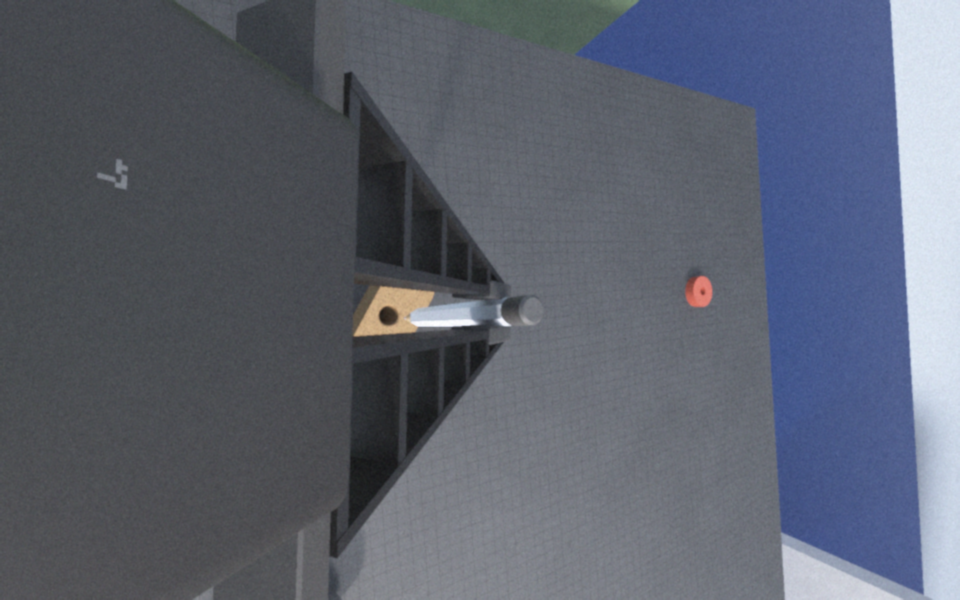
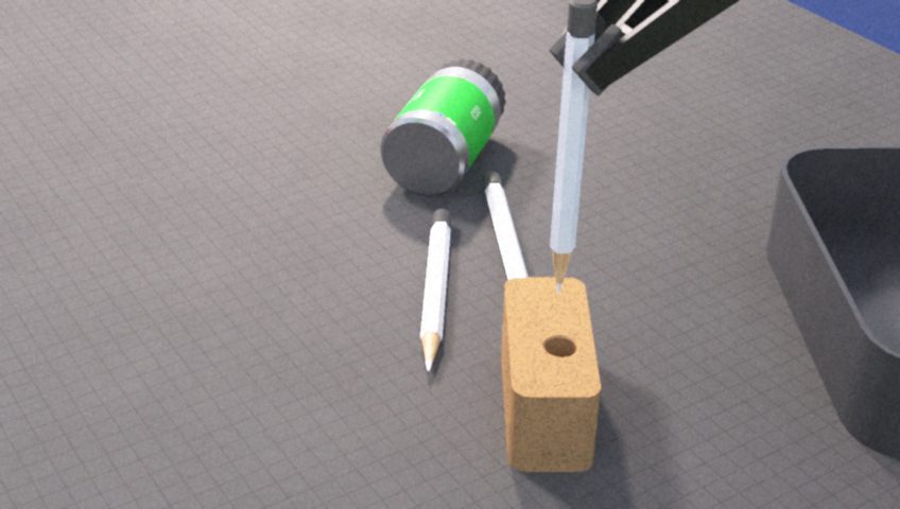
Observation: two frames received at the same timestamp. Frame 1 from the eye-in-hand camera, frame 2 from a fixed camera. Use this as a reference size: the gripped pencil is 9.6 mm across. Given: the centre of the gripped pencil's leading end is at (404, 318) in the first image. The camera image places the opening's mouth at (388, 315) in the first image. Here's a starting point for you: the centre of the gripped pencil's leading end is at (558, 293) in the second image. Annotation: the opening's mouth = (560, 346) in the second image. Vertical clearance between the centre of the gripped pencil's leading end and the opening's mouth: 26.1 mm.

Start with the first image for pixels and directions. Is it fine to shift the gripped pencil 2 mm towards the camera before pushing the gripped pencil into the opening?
Not yet. Tilt the gripped pencil's back end 2° down in the image, pivoting on its leading end. Then make that move, and push it straight in.
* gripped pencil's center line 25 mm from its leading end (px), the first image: (419, 317)
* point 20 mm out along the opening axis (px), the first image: (397, 316)
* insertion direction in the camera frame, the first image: [-0.47, 0.02, 0.88]
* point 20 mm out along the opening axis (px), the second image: (564, 305)
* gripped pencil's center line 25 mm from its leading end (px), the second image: (562, 241)
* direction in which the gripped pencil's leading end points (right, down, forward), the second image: [-0.02, 0.80, 0.59]
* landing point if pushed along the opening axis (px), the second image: (554, 346)
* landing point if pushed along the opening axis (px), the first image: (392, 317)
